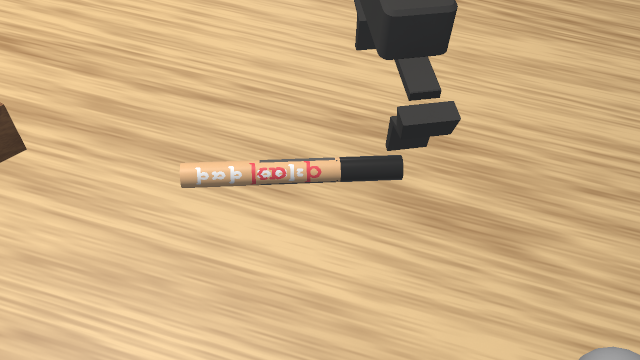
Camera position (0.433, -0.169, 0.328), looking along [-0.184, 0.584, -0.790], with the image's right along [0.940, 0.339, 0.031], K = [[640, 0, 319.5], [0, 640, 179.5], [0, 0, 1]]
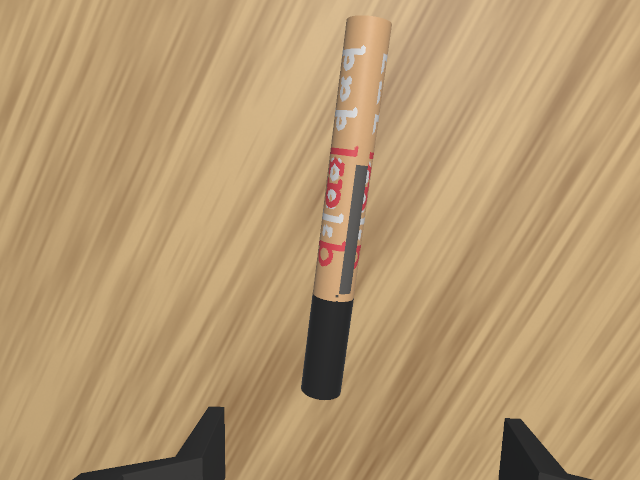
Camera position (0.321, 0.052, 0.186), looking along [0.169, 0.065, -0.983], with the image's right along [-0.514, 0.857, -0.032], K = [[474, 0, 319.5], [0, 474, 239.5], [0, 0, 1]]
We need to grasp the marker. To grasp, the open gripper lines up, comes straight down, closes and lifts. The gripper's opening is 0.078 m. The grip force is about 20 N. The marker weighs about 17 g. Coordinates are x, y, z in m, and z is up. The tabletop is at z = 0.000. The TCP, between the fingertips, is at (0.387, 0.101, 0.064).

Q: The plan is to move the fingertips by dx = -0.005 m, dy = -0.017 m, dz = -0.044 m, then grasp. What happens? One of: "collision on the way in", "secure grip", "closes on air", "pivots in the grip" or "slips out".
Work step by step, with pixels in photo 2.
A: Open fingertips: (220, 339) and (430, 347)
Their height above the table: 0.019 m
Way in: clear.
Between the pads: nothing. They close 0.003 m short of it.
Answer: closes on air
